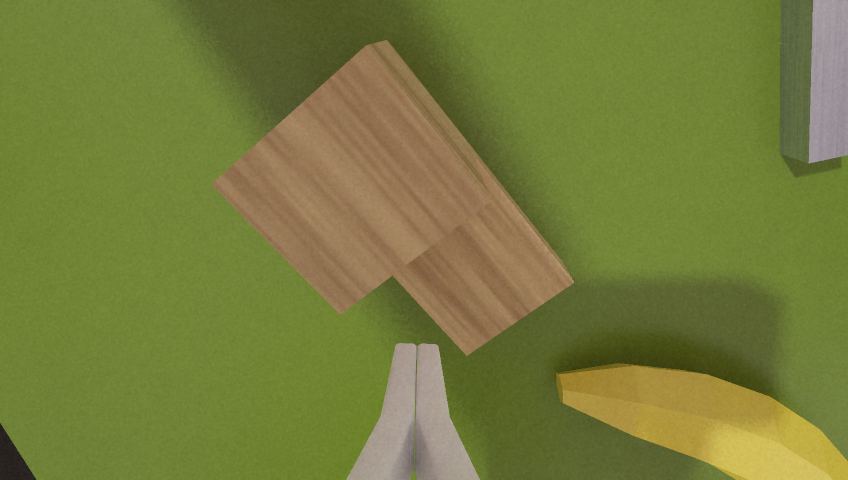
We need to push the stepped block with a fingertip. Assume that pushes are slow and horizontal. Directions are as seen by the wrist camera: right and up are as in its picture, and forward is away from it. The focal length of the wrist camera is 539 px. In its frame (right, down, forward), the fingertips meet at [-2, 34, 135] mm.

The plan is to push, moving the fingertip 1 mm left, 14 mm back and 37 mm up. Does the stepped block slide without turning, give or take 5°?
Yes.

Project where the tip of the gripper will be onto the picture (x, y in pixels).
[412, 223]
